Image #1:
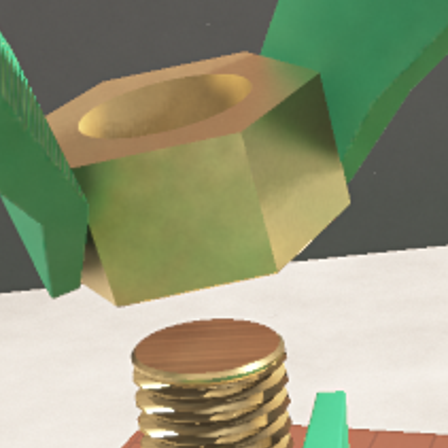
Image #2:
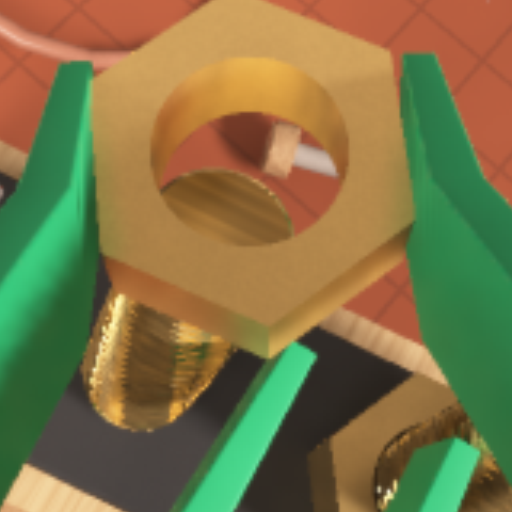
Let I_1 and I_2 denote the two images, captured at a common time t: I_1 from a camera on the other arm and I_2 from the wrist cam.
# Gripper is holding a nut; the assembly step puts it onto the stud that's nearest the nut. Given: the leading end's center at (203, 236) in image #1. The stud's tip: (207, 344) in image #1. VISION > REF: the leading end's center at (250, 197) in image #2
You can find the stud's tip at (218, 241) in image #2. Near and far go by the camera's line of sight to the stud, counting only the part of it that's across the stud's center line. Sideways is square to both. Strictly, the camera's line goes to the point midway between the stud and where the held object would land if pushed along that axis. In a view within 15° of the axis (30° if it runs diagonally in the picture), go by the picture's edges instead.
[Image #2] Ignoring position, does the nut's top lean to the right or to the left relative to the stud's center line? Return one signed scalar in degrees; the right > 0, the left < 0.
-9.0
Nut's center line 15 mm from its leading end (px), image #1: (176, 140)
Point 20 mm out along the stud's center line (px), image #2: (243, 199)
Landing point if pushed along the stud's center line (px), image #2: (229, 231)
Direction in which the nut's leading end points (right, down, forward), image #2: [0.00, 0.39, 0.92]
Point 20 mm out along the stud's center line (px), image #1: (195, 217)

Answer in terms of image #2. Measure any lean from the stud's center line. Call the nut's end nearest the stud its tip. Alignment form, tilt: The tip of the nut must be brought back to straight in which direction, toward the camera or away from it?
The tip must be brought back 6.4° toward the camera.
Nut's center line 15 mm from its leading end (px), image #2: (249, 162)
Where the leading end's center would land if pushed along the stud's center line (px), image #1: (213, 339)

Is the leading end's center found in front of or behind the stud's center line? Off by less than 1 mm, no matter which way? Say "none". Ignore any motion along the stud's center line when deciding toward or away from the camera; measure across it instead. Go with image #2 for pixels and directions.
Behind

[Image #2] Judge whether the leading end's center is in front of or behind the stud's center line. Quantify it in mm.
2.2 mm behind
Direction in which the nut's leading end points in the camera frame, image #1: [0.18, 0.85, 0.49]
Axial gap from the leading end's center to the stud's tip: 16.4 mm

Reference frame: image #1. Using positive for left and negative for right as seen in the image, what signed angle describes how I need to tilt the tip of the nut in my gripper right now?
10.0°

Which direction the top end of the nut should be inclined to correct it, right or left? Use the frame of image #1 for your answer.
It should be inclined to the right.
